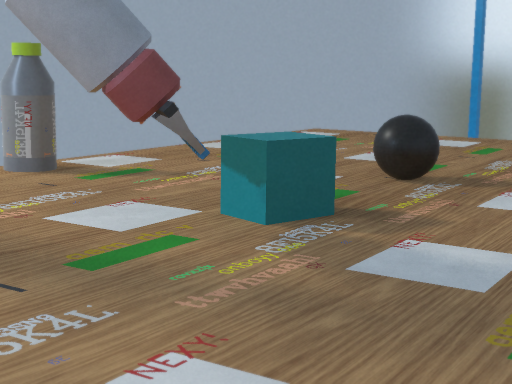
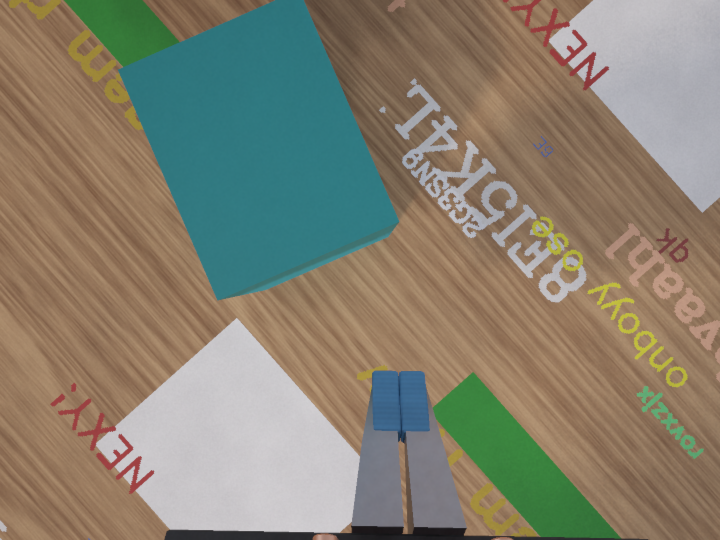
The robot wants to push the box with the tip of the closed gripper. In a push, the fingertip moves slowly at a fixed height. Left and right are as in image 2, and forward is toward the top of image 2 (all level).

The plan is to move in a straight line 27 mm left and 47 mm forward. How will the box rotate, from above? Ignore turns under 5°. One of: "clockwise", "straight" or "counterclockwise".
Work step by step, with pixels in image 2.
The push goes from (397, 377) to (304, 217).
In image 2, it goes mostly up.
The center of mass is at (279, 169). Projected to the push's height, it's at (265, 154).
The push's line passes through the center of mass.
Pushing up, through the center of mass, slides it with almost no turn.
Answer: straight

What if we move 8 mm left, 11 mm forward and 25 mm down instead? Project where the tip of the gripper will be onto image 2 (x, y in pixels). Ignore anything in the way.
(369, 328)

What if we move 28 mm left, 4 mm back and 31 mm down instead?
(313, 368)

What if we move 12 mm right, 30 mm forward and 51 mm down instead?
(418, 273)

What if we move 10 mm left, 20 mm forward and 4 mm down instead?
(364, 306)

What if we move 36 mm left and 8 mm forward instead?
(273, 350)

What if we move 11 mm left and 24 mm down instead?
(361, 361)
